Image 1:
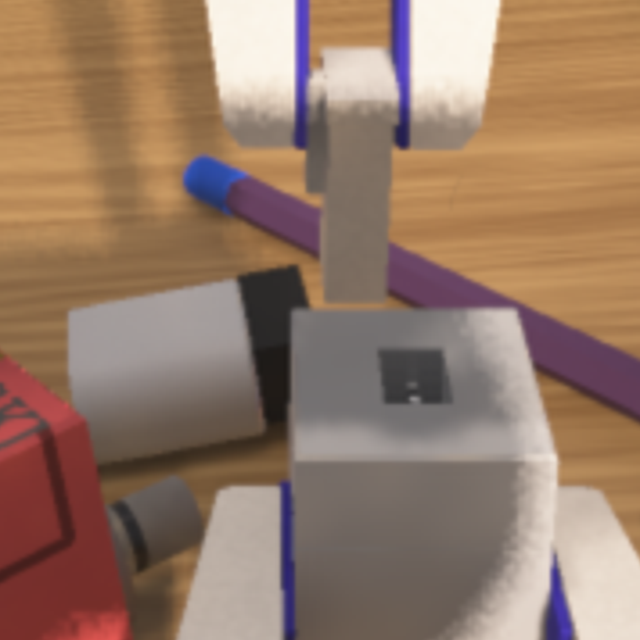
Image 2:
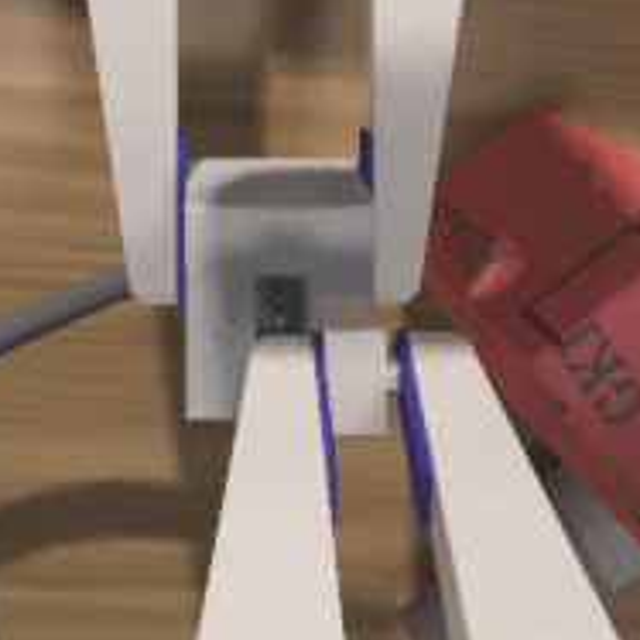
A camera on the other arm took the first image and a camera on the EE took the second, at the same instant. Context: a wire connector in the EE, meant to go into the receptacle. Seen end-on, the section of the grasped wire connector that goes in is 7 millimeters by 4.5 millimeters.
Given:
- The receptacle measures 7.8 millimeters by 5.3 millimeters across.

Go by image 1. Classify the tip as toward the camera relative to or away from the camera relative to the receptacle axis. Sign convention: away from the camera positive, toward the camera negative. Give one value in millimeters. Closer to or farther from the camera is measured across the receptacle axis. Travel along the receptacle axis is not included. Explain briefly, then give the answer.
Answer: Image 1: tip at x=351, y=279, receptacle at x=414, y=375
Image 2: tip at x=340, y=331, receptacle at x=280, y=314
Let g be the gap along the axis, d the offset away from image 1's camera, and s the offset to the right in image 1
s ≈ -5.0 mm
In image 1 it looks 6.8 mm out along the axis: 0.85 g + 0.53 d + 0.01 s = 6.8
In image 2 it looks 2.5 mm out along the axis: 0.29 g + 0.93 d - 0.24 s = 2.5
Solving: g = 8.9 mm, d = -1.4 mm
Answer: -1.4

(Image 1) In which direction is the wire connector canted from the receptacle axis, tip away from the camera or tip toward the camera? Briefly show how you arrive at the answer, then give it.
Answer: If it were straight, the wire connector would be seen about 61° from end-on
It's seen about 57° from end-on
Its tail end leans 61 - 57 = 4° toward the camera, so its tip points away from the camera
Answer: away

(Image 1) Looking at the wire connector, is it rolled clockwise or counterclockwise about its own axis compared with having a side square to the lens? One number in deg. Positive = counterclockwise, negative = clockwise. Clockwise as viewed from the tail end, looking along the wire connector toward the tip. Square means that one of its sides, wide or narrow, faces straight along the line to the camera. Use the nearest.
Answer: 5
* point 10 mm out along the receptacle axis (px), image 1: x=418, y=261
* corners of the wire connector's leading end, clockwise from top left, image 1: x=319, y=255, x=378, y=255, x=385, y=306, x=324, y=305
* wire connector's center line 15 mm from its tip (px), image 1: x=358, y=102
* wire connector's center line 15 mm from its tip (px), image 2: x=354, y=375
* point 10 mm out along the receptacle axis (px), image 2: x=286, y=346
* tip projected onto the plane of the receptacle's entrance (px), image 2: x=332, y=303
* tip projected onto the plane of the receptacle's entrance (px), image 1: x=349, y=383
